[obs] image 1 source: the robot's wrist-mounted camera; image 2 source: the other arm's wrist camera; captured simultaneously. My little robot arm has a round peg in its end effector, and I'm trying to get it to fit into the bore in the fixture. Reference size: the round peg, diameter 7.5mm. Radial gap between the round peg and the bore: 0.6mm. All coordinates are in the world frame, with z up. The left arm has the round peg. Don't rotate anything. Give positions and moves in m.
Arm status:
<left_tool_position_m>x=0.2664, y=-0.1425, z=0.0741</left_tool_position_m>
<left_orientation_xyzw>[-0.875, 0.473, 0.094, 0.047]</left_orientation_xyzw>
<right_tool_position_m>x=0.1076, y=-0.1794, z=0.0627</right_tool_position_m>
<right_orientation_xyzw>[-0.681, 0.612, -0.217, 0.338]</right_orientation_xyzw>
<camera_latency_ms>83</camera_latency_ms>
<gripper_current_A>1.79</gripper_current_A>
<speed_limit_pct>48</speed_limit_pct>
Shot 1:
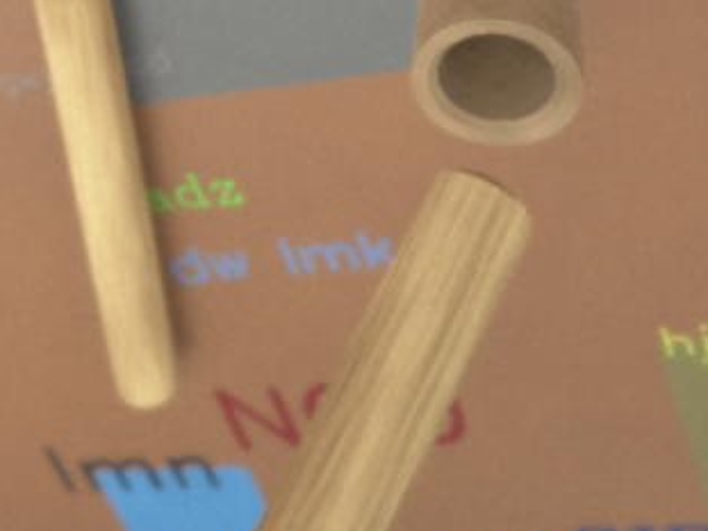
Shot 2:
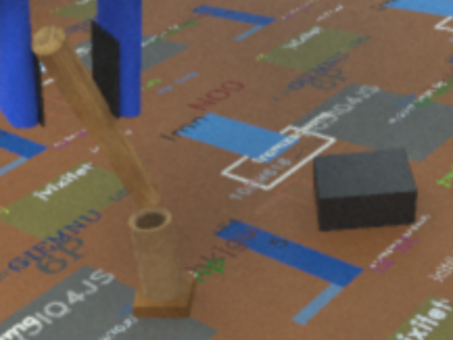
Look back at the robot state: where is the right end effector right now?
x=0.1076, y=-0.1794, z=0.0627
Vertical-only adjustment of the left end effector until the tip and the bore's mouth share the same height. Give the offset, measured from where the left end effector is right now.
x=0.0000, y=0.0000, z=-0.0082
